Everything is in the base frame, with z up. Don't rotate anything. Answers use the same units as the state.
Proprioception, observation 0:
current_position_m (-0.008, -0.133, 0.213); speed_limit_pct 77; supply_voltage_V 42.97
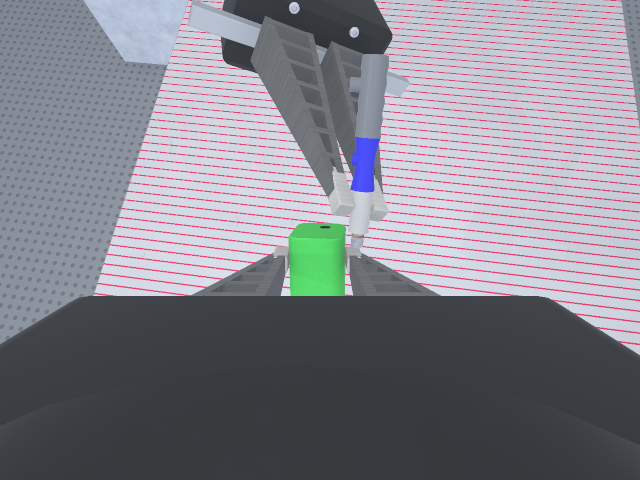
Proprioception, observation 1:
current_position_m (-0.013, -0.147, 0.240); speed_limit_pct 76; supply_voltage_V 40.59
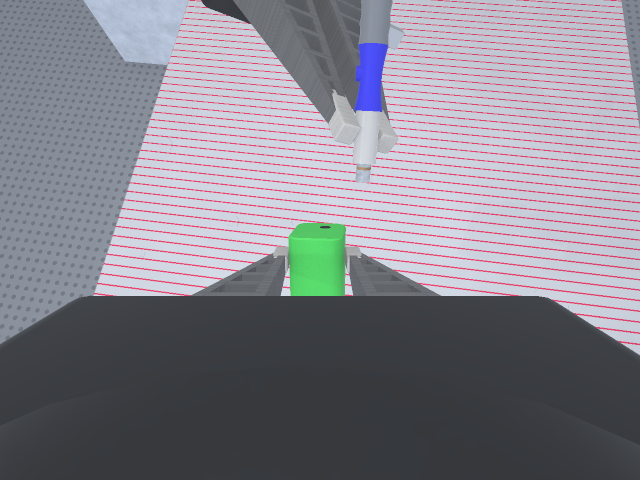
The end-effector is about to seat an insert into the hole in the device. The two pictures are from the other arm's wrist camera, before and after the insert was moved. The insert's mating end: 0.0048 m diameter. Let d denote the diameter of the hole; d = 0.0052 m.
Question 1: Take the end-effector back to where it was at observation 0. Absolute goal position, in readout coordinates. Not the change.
(-0.008, -0.133, 0.213)
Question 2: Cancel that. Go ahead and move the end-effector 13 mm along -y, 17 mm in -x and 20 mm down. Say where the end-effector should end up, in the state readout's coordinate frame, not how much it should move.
(-0.030, -0.160, 0.220)
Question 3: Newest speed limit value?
76%
